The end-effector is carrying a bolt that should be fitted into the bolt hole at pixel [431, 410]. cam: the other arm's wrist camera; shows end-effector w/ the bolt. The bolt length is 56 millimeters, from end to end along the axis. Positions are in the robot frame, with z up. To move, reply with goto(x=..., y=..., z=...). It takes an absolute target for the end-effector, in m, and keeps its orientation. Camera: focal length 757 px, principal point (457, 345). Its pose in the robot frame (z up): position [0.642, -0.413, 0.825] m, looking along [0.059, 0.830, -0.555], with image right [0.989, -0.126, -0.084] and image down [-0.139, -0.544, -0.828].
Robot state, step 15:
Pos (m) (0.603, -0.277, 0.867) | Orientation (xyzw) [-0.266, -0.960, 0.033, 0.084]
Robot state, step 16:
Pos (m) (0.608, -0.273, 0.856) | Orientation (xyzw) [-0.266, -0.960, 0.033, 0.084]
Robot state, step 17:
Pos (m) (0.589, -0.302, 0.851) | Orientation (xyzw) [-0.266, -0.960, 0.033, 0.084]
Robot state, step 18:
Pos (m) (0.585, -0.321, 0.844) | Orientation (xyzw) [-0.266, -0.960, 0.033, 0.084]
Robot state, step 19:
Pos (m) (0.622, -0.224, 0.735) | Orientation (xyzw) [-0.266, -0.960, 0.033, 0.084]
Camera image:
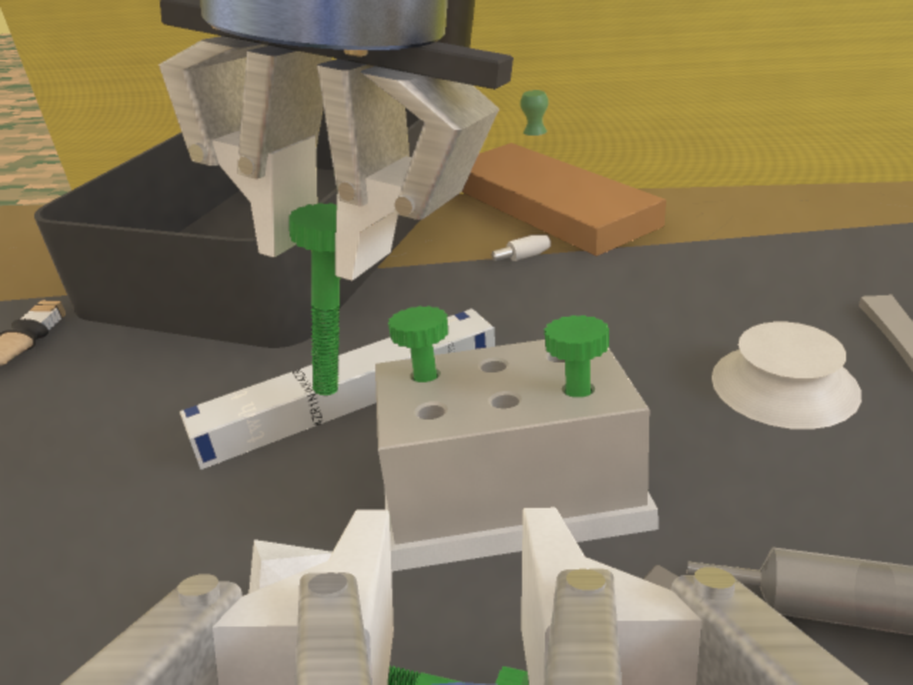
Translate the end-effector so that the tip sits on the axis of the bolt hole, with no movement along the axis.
goto(x=0.653, y=-0.228, z=0.735)

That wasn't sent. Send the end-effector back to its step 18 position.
goto(x=0.585, y=-0.321, z=0.844)
